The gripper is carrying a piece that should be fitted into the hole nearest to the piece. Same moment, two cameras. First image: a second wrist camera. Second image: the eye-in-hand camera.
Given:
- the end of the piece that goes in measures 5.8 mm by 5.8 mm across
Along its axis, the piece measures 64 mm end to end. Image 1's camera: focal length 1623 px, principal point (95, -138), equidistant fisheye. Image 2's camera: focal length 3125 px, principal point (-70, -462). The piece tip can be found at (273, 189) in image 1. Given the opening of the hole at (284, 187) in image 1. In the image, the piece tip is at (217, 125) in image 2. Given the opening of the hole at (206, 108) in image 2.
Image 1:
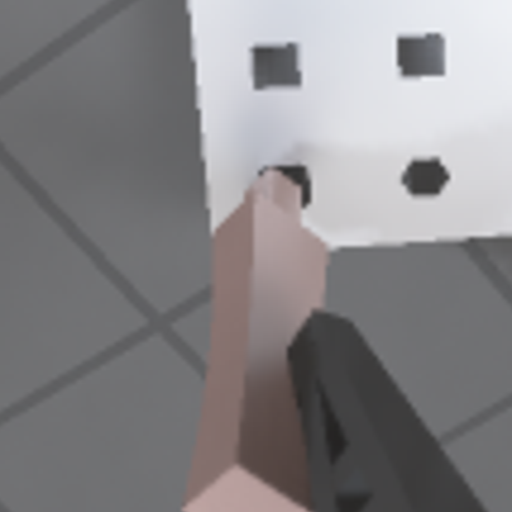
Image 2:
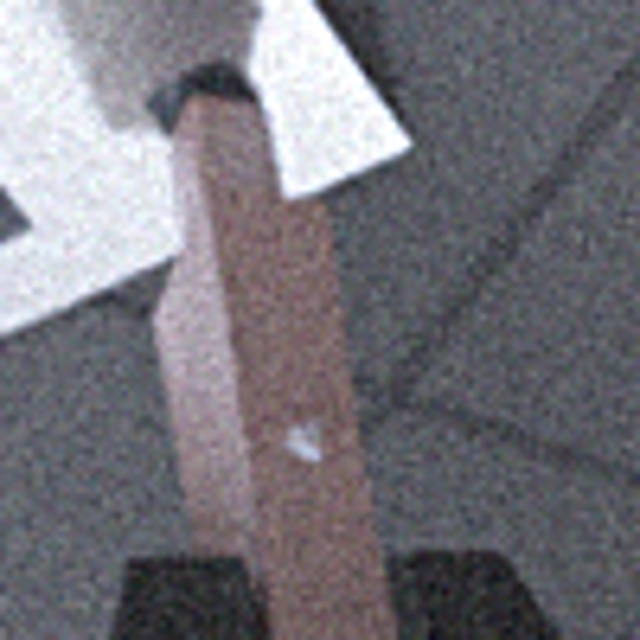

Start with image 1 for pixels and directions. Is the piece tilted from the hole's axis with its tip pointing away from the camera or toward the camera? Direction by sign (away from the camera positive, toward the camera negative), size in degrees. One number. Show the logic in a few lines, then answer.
If it were straight, the piece would be seen about 29° from end-on
It's seen about 29° from end-on
Its back end leans 29 - 29 = 0°
So: 0

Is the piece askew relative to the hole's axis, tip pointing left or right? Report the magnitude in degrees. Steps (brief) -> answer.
Tip at (273, 189)
50 mm back along its center line: (261, 429)
If it were straight, that would be at (272, 429)
The difference has a component of 10.9 px left
At about 10.07 px/mm, that's 10.9 / 10.07 = 1.1 mm
Its back end leans asin(1.1 / 50) = 1° that way, so its tip points right
So: right, 1°
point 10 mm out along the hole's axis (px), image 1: (285, 227)
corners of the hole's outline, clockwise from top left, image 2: (139, 97), (225, 55), (273, 119), (187, 160)
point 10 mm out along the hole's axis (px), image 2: (222, 218)
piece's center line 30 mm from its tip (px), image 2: (276, 495)
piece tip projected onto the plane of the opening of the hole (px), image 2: (217, 123)
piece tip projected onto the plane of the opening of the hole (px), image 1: (273, 188)
